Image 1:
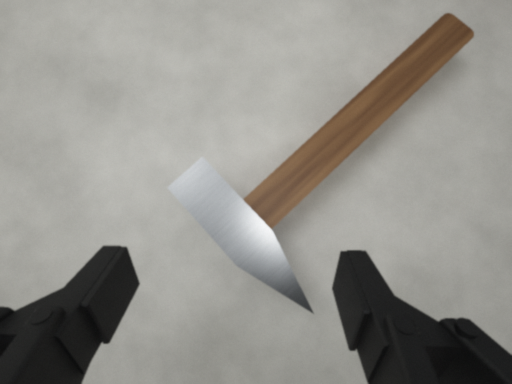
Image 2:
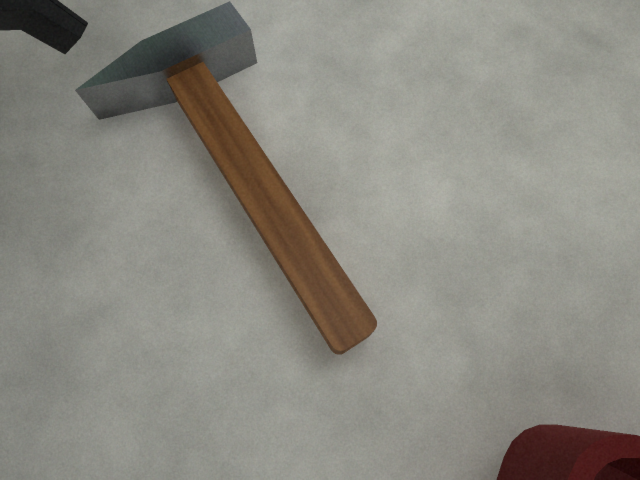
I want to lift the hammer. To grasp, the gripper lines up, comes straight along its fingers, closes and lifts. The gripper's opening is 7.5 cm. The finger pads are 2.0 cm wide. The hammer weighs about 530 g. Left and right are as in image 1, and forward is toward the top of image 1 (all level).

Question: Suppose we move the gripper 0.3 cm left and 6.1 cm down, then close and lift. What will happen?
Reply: A finger hits the hammer on the way in.

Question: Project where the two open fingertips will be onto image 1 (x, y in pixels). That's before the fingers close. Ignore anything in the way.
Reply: [179, 252] and [301, 255]

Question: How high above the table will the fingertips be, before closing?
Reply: 1.2 cm
